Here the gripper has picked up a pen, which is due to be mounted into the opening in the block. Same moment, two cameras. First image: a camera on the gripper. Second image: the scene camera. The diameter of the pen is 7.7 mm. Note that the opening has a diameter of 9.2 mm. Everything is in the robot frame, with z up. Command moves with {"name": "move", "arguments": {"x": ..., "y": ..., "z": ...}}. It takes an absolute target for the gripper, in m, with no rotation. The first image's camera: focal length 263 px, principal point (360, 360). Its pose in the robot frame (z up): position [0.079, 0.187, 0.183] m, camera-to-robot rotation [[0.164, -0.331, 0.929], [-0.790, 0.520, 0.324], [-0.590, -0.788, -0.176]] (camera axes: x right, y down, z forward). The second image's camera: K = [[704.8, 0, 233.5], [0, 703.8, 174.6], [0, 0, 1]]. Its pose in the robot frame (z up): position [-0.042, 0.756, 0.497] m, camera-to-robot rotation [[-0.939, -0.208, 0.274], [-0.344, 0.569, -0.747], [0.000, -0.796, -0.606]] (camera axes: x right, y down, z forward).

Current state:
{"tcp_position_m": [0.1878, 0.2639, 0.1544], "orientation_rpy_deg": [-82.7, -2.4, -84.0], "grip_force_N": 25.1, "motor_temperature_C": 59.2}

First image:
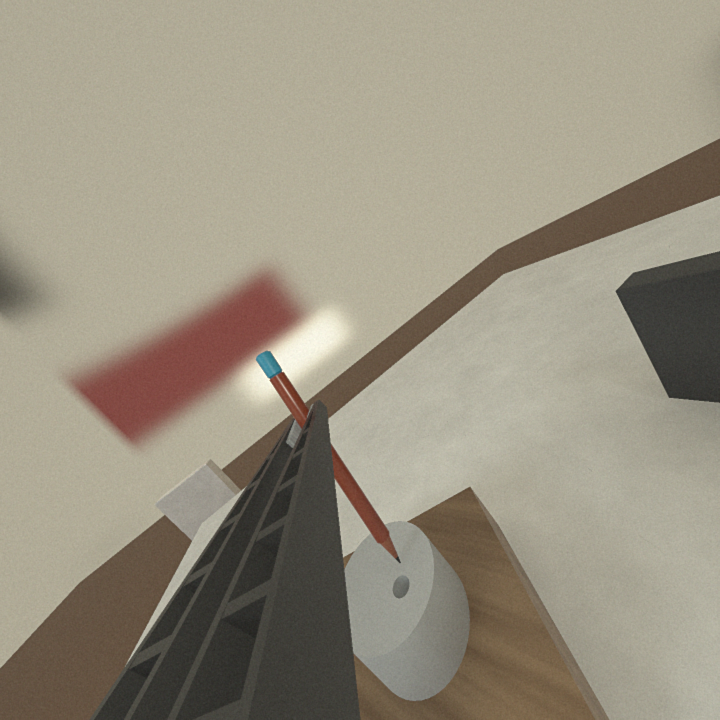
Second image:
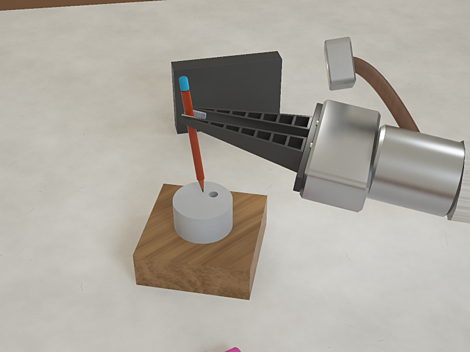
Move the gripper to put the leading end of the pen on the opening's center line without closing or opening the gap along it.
{"name": "move", "arguments": {"x": 0.1774, "y": 0.2633, "z": 0.1544}}
